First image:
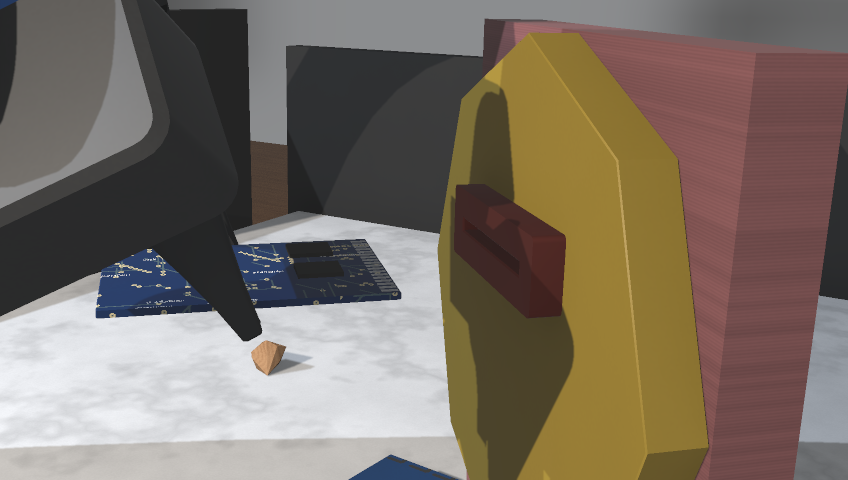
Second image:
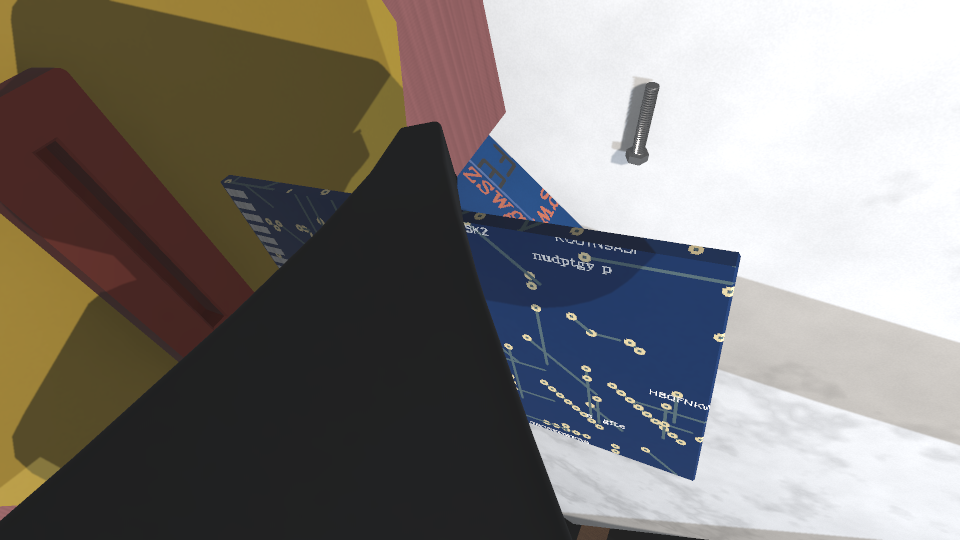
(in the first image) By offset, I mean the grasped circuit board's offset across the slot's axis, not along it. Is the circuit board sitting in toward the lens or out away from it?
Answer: out
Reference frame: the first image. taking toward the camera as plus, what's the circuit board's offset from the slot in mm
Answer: -8.0 mm
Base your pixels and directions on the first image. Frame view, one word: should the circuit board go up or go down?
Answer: up
